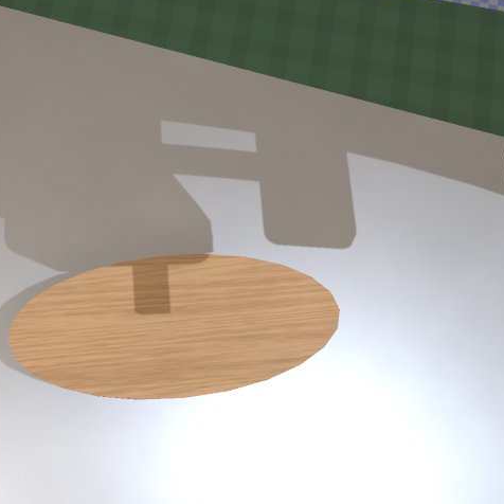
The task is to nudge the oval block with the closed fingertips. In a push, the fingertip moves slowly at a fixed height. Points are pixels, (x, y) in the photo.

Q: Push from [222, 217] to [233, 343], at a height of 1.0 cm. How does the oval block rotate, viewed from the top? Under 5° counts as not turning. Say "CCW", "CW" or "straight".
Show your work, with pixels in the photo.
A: In the photo, it goes mostly down.
The center of mass is at [169, 330].
The push's line passes right of the center of mass.
Pushing down, right of the center of mass, turns it clockwise.
Answer: CW
